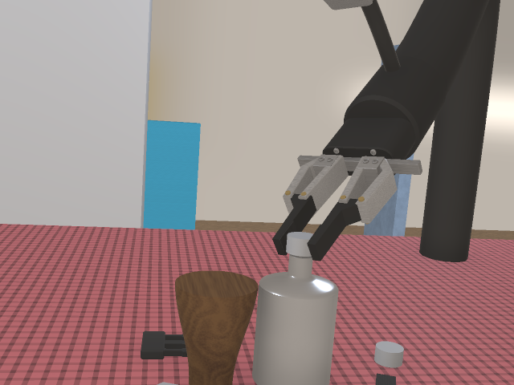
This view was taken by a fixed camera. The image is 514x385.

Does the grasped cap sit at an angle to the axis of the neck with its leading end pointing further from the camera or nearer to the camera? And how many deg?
0 degrees

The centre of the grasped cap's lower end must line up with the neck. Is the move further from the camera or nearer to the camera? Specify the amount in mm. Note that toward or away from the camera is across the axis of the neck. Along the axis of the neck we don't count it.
Can't tell exactly from this view: somewhere between 5.0 mm nearer and 8.0 mm further. I'd look again from closer, or from another side.
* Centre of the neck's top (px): (301, 254)
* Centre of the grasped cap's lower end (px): (301, 252)
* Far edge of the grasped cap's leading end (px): (301, 248)
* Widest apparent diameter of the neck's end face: 24 px
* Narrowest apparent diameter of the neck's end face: 6 px
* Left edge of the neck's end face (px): (289, 253)
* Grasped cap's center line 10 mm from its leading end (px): (302, 239)
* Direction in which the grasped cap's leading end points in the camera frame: [-0.06, 0.98, 0.16]
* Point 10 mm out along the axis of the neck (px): (302, 241)
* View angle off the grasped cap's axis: 75 degrees
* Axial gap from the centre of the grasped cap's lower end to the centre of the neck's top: 1.7 mm
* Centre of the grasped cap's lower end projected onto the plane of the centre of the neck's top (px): (301, 254)
